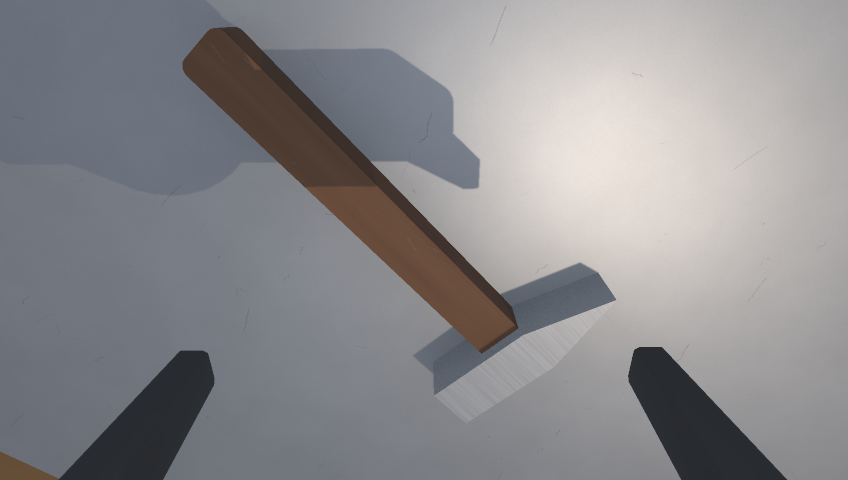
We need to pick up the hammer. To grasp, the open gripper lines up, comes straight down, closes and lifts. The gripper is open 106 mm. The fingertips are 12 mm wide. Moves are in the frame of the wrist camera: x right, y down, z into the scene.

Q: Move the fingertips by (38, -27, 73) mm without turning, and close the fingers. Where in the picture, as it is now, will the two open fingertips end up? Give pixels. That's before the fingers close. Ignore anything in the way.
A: (386, 252) and (647, 250)

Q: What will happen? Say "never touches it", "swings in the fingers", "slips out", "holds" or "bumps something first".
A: bumps something first

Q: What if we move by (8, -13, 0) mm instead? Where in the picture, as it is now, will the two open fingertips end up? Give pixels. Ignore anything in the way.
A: (243, 316) and (662, 313)

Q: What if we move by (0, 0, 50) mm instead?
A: (273, 329) and (570, 327)

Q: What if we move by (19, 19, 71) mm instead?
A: (337, 365) and (600, 363)
